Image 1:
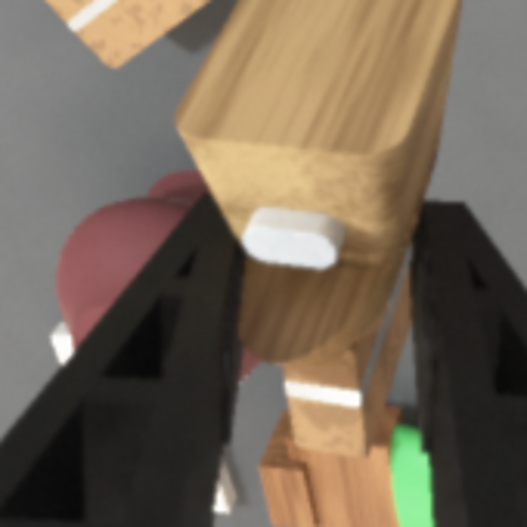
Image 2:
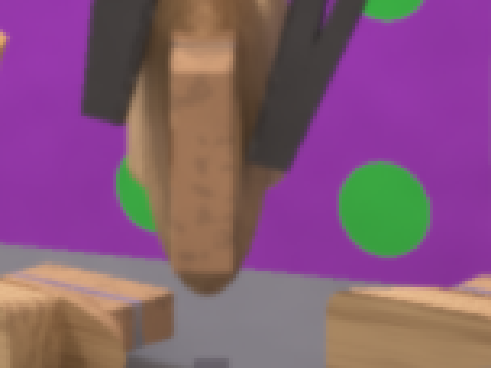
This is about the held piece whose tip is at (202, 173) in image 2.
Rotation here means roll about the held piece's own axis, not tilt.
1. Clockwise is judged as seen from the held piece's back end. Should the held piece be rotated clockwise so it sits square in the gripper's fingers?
no
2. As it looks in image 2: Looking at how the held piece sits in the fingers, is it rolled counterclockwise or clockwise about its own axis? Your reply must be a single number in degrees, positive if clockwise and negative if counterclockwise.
-14
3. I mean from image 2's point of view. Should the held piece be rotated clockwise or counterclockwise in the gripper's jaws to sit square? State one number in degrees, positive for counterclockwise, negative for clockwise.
-14
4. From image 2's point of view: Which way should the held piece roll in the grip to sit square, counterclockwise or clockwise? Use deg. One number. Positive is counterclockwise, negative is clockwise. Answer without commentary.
-14
